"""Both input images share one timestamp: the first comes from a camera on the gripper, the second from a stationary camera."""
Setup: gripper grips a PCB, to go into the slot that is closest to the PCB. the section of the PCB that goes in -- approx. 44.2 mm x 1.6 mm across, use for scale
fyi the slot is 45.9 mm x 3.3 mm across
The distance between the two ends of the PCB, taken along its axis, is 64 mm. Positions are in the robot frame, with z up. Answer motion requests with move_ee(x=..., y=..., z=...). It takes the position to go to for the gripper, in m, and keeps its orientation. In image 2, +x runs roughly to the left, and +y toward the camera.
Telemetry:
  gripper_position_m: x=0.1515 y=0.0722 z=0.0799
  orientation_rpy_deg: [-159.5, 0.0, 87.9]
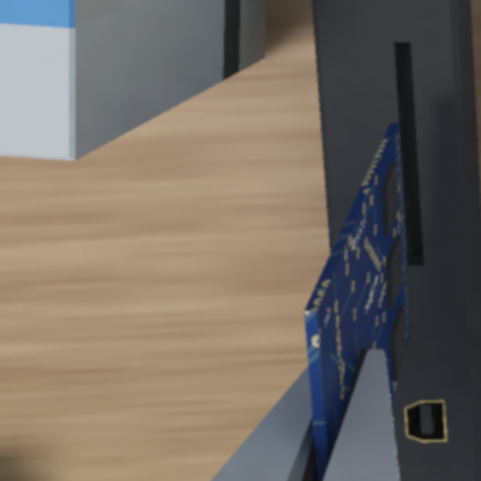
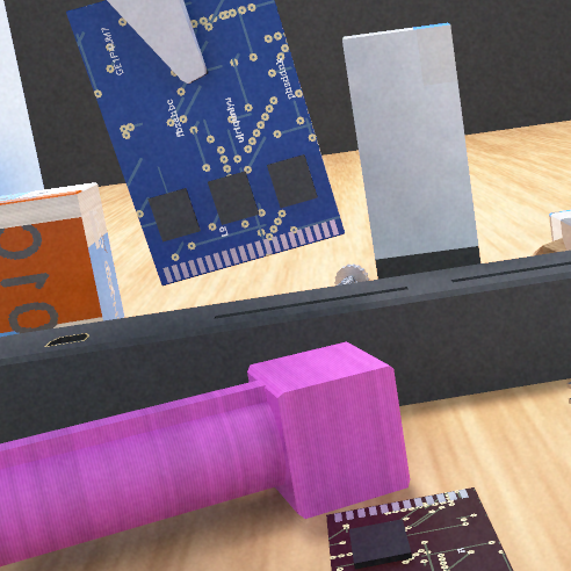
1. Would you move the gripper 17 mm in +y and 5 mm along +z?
move_ee(x=0.1515, y=0.0892, z=0.0849)
